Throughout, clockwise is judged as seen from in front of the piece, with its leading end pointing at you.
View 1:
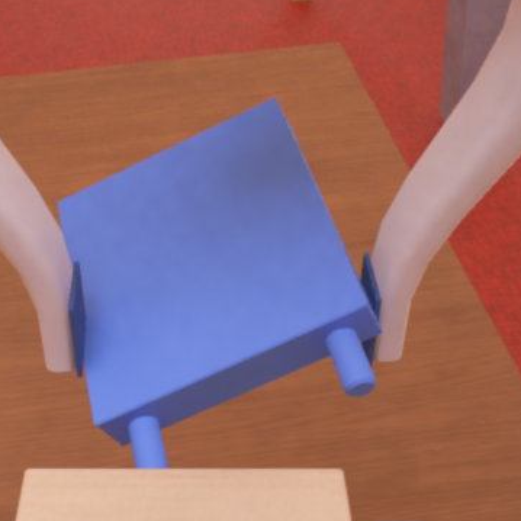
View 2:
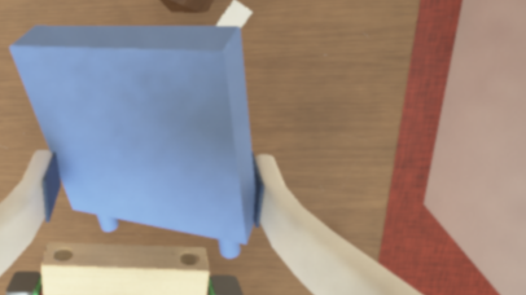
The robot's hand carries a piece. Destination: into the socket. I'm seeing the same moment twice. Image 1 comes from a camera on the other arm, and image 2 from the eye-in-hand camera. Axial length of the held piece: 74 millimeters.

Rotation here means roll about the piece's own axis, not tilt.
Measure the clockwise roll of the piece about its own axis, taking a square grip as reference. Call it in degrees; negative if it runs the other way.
-22.8
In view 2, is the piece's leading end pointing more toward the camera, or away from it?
Away
